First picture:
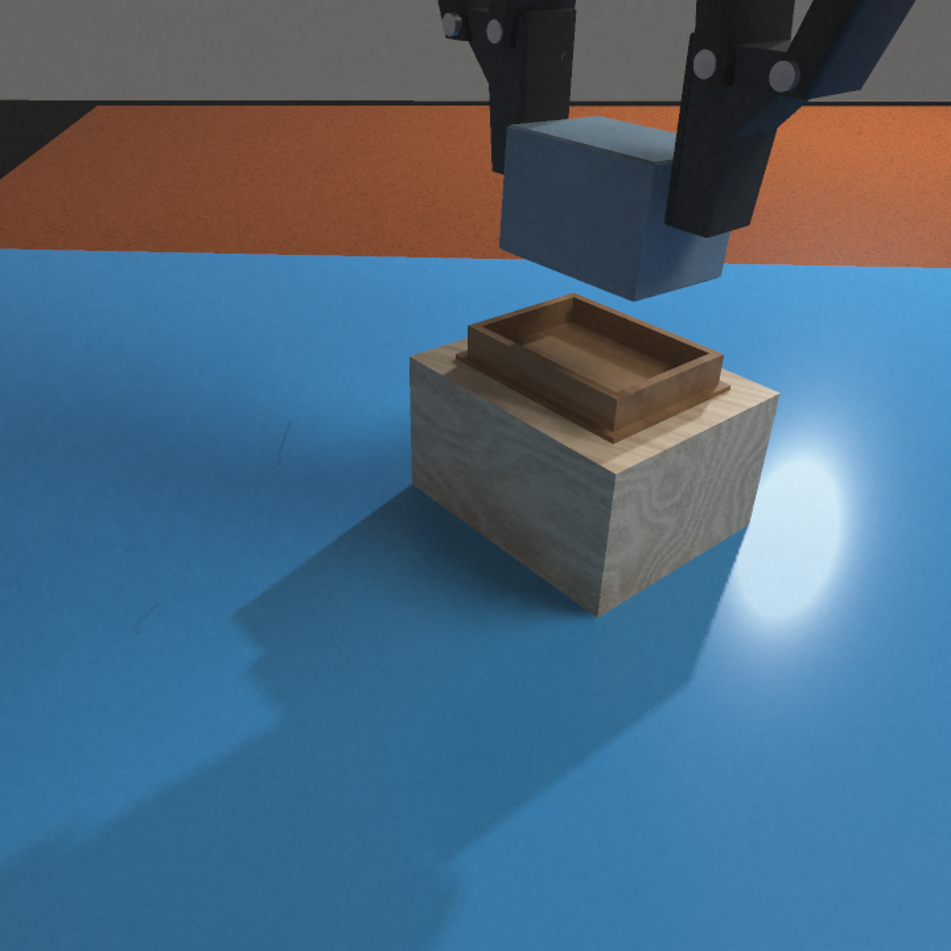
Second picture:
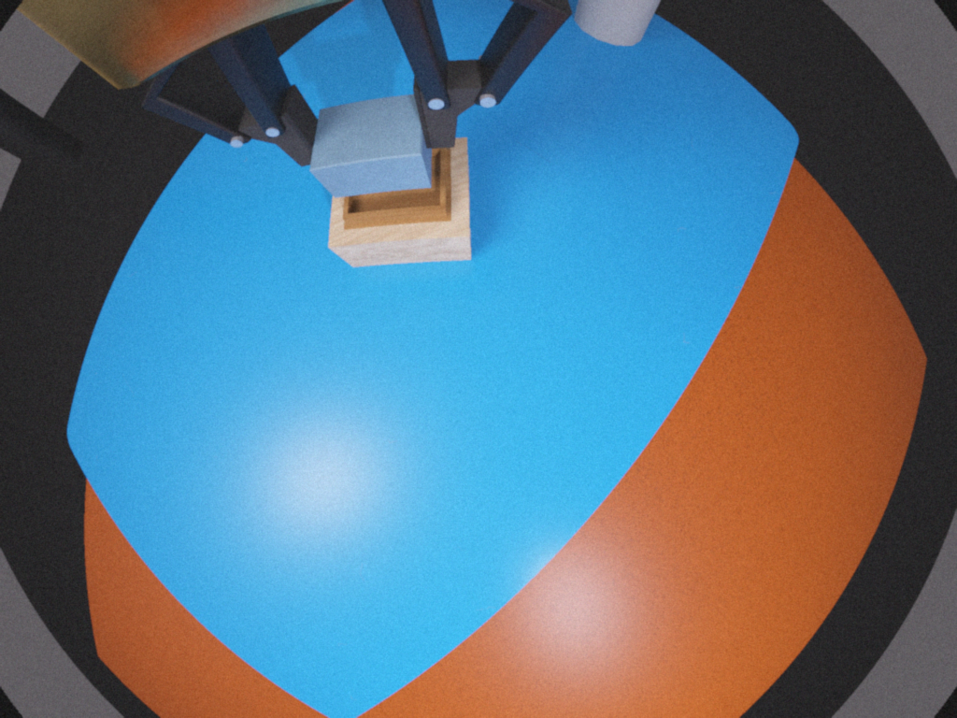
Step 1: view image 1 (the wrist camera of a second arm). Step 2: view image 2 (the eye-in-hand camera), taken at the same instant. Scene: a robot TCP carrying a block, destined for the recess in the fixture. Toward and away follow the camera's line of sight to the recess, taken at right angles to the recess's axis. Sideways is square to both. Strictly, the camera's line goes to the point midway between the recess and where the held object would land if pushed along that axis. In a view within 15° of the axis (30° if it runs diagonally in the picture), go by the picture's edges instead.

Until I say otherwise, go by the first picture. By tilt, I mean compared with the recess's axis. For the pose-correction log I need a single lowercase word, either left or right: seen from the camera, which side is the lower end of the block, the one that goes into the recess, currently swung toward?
left

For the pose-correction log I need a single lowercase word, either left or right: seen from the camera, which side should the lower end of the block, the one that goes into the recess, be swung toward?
right

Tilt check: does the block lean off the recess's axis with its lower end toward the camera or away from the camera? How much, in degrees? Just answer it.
Toward, 2°

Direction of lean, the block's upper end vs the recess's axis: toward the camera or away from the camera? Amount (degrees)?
Away, 2°
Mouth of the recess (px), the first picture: (592, 339)
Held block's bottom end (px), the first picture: (607, 263)
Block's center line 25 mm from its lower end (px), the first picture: (622, 145)
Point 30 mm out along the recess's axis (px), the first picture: (605, 209)
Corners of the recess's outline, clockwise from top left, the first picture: (481, 326), (573, 297), (709, 353), (616, 392)
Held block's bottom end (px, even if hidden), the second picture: (383, 162)
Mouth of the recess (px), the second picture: (393, 179)
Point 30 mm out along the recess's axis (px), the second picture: (378, 144)
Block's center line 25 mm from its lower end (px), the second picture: (367, 130)
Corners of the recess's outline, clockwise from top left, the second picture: (352, 157), (440, 148), (440, 205), (347, 213)
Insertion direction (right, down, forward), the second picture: [0.00, 0.02, 1.00]
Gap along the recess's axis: 17.9 mm
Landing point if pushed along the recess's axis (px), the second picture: (392, 182)
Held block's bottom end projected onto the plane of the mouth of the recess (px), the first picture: (599, 338)
